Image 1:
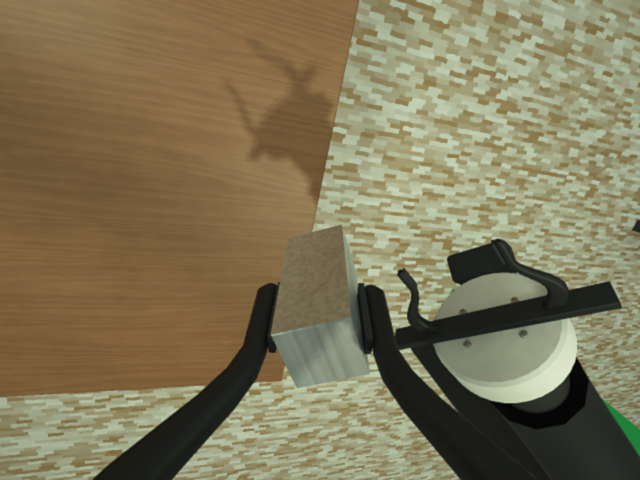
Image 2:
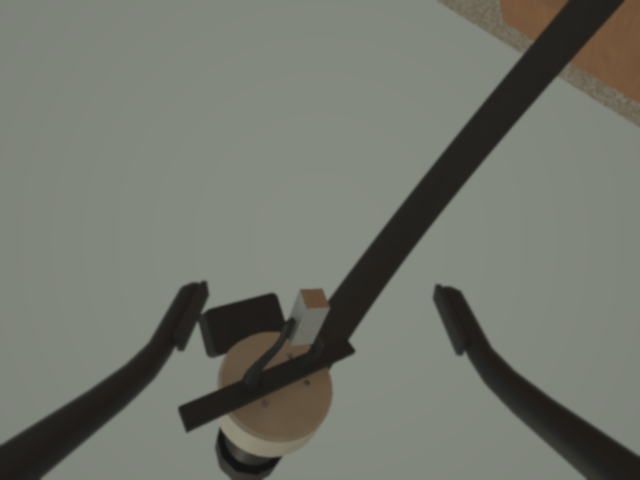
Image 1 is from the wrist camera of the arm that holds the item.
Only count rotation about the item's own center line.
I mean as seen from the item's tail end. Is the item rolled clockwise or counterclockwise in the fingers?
counterclockwise

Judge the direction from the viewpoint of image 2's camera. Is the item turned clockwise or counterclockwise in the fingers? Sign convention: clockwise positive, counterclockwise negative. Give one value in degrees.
+17

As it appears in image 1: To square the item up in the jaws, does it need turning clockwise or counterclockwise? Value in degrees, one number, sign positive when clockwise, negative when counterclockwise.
+17
